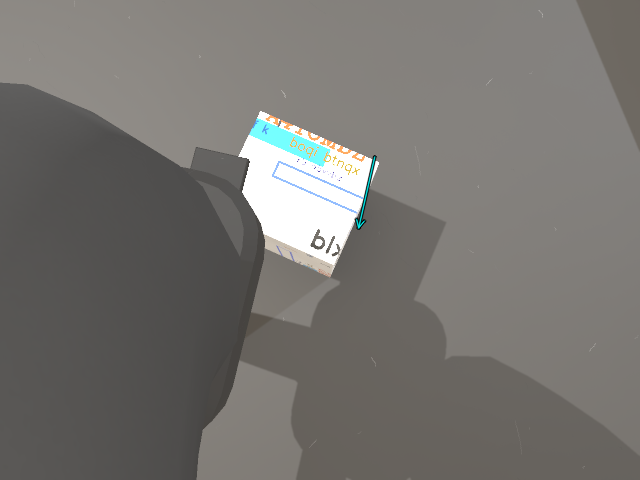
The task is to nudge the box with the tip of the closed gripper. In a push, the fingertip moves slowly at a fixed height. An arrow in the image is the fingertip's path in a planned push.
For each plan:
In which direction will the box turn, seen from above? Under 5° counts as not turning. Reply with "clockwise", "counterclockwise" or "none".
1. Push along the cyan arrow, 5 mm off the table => clockwise
